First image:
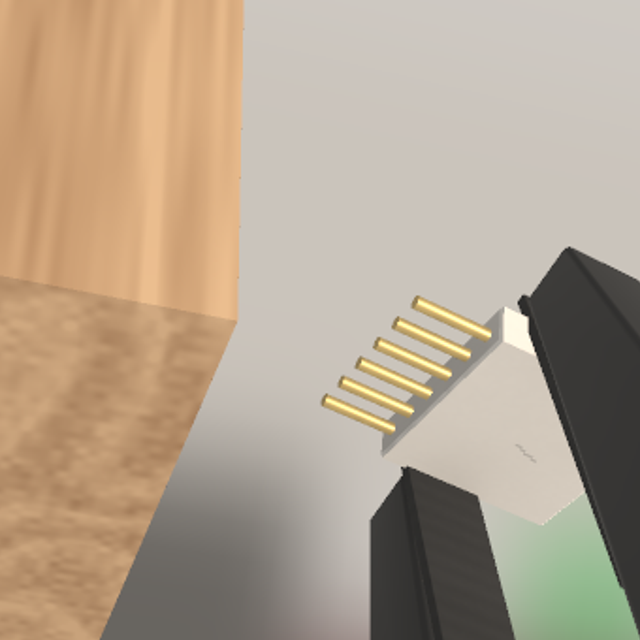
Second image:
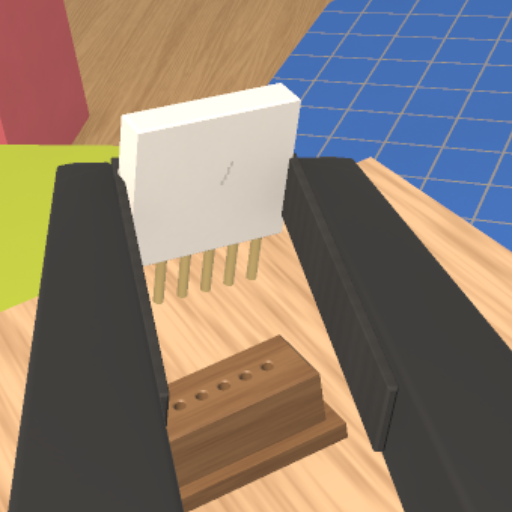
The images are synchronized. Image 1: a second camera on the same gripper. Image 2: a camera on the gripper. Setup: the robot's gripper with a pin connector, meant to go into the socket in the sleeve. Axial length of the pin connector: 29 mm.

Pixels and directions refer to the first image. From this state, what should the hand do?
Tilt the pin connector's rear end 13 deg up in the image and 4 deg closer to the camera, pivoting on its tip. Then slide it straight in.

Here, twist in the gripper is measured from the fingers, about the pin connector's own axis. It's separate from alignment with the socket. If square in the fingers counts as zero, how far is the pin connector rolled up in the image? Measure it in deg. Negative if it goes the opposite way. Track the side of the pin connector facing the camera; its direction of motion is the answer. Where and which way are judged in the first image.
-19

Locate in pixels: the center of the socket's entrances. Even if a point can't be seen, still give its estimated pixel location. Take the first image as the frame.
(195, 320)

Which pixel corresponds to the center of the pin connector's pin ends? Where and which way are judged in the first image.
(367, 352)

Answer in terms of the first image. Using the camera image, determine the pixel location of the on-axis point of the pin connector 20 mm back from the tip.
(536, 428)

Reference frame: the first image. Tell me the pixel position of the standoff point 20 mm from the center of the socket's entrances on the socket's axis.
(391, 358)

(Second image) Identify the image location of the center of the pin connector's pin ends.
(193, 291)

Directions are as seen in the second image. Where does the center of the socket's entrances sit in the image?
(212, 390)

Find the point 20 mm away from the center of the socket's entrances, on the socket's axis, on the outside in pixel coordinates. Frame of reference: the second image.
(191, 277)

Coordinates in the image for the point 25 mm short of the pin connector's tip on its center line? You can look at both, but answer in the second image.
(209, 131)

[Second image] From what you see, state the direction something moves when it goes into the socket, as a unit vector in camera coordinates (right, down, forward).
[0.23, 0.84, 0.49]

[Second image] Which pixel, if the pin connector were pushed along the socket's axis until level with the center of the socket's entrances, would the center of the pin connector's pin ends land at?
(212, 389)

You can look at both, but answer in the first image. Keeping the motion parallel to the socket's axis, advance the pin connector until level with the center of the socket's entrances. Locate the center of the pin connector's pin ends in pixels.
(195, 320)

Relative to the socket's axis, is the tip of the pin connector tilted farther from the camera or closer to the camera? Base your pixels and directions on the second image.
Farther

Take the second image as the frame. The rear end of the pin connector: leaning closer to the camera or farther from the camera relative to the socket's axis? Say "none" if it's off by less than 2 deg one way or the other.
Closer
